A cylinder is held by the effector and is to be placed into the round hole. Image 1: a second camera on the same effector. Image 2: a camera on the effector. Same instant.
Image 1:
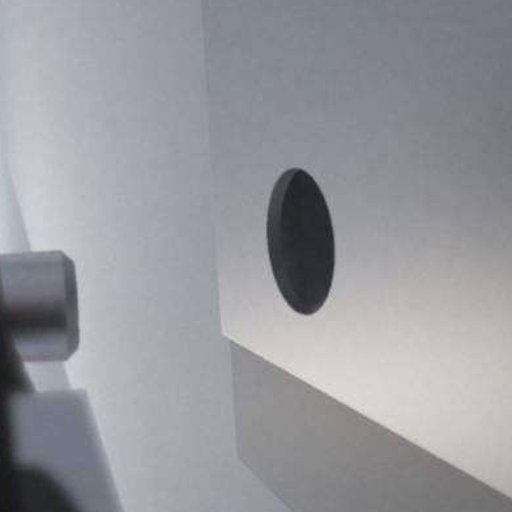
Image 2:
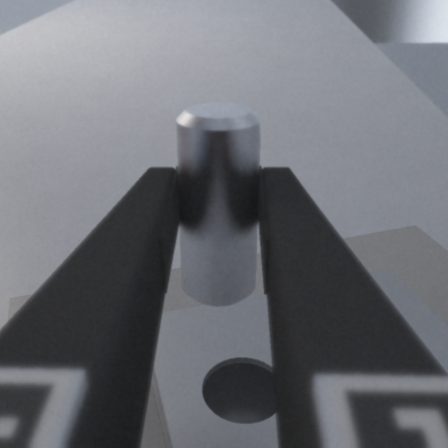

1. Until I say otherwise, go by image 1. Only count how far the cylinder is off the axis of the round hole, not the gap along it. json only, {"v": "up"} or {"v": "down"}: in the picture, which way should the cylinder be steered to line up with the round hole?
{"v": "up"}
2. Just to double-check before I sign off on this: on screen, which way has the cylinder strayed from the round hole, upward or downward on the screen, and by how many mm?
Downward, 6.2 mm
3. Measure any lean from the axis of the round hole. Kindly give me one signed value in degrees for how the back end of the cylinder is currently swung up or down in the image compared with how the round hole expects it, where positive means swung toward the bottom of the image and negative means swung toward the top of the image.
-3°
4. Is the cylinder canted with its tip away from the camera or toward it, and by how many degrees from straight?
Tip toward the camera, 4°
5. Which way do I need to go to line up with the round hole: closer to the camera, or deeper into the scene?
Closer to the camera.
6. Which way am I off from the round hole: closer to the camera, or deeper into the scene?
Deeper into the scene.
